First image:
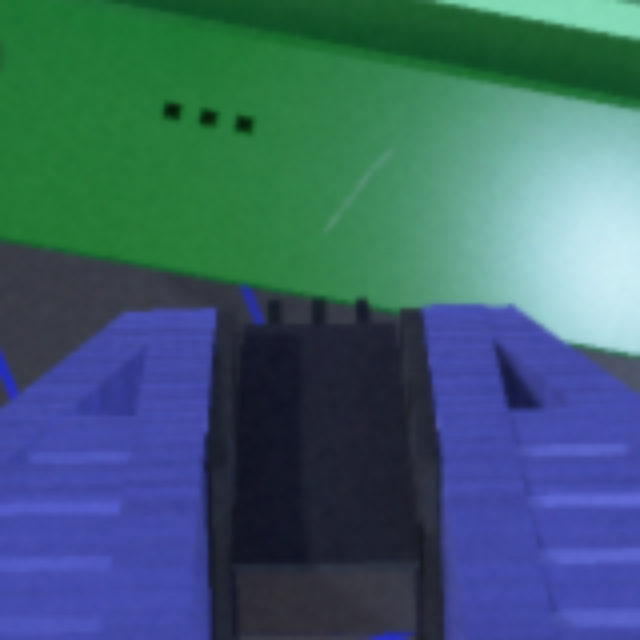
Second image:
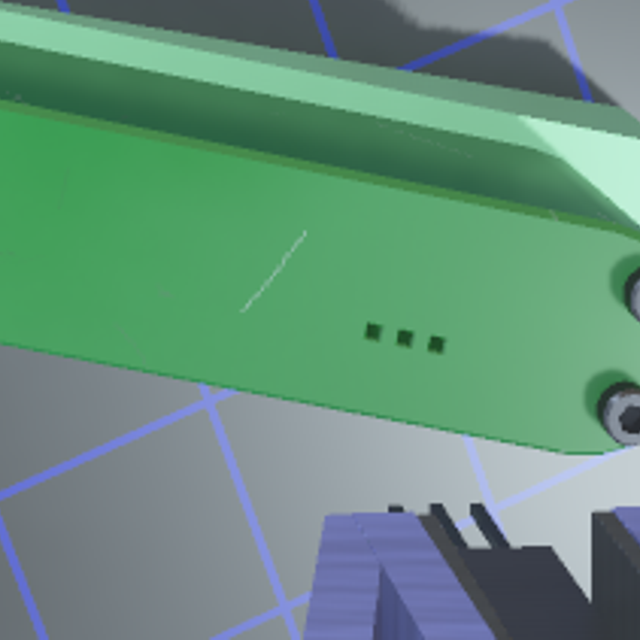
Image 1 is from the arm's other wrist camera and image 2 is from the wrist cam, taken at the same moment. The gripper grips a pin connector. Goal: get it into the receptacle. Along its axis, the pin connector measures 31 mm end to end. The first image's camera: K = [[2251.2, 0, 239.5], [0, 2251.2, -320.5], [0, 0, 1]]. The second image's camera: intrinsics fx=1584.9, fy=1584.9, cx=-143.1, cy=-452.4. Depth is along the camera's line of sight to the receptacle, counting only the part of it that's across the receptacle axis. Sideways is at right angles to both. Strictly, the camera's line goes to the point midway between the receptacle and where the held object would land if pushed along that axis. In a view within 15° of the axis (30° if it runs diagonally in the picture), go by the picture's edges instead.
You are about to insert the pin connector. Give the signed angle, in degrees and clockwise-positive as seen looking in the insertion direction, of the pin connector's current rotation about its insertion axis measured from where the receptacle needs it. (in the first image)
-12°

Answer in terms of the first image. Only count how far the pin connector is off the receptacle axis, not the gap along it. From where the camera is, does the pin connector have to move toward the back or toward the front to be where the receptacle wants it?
front

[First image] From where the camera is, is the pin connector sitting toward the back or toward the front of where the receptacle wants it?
back

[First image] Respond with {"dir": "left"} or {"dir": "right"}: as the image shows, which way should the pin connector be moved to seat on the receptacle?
{"dir": "left"}

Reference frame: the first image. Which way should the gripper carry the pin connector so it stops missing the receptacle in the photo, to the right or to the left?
It should carry it to the left.
